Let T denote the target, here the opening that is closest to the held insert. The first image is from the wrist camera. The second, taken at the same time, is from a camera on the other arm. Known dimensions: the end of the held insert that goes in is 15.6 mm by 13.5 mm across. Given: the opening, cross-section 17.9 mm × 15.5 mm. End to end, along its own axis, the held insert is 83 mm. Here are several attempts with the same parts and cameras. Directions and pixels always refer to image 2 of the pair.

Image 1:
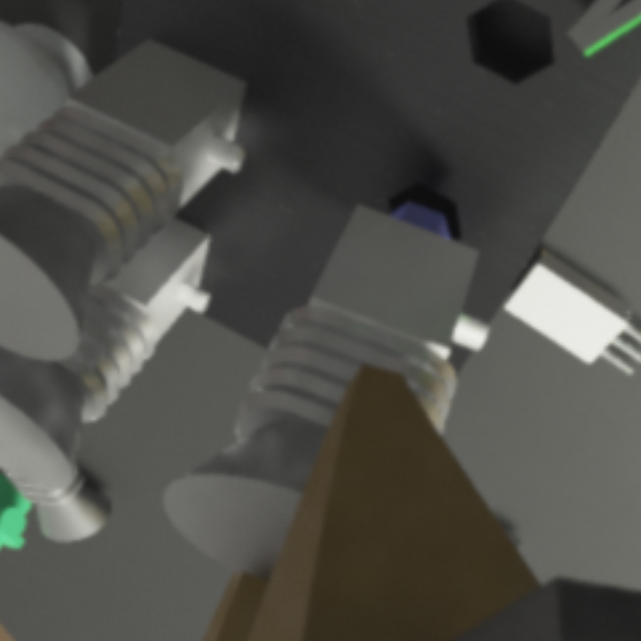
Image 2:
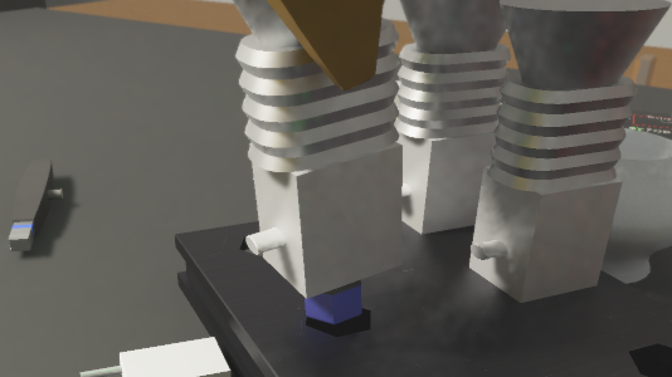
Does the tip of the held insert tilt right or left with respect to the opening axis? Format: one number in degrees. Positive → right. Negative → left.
5.1
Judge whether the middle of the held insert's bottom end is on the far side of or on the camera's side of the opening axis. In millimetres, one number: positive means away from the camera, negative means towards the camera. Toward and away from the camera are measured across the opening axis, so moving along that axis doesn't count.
2.5
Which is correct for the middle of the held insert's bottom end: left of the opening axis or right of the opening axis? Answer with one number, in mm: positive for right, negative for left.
-1.3
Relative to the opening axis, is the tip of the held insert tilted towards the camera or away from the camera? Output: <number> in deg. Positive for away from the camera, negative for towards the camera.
4.8

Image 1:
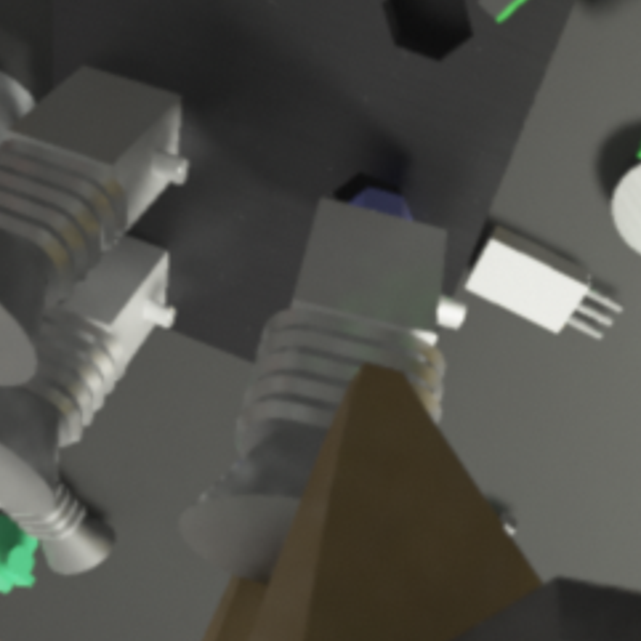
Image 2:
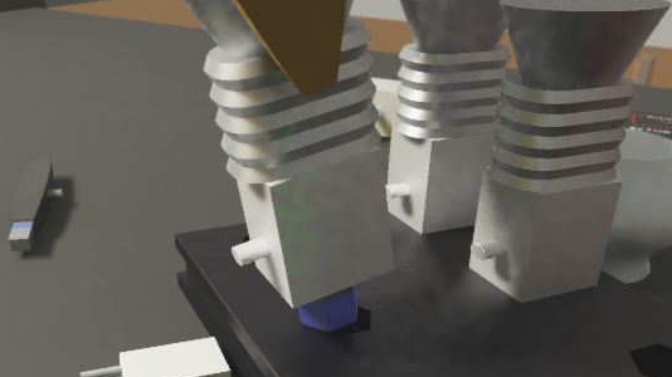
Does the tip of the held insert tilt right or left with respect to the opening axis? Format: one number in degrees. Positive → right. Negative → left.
9.6
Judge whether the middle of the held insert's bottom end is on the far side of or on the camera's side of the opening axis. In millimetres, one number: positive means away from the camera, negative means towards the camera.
-1.0
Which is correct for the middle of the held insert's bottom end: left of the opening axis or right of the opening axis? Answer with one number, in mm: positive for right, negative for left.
-2.1
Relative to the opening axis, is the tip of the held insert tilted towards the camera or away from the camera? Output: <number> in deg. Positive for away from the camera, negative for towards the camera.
5.6
